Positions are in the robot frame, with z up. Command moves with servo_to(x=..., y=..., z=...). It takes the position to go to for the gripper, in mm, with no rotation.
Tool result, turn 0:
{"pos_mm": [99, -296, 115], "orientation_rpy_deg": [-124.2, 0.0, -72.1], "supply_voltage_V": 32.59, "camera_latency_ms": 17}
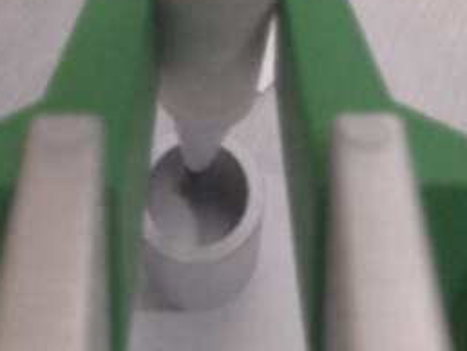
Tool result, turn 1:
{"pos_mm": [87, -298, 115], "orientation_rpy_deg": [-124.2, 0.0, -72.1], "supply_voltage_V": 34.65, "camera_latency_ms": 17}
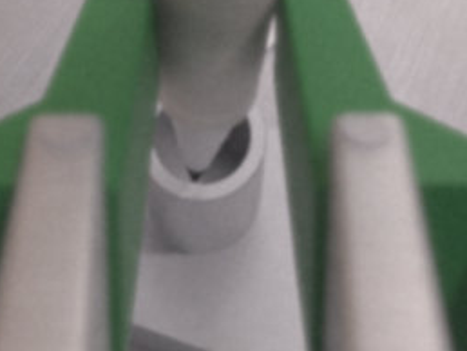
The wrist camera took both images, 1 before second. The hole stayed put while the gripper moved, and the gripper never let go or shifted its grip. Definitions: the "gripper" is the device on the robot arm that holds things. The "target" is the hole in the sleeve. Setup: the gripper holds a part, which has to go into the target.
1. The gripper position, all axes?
[87, -298, 115]

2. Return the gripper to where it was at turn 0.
servo_to(x=99, y=-296, z=115)

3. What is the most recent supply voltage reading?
34.65 V
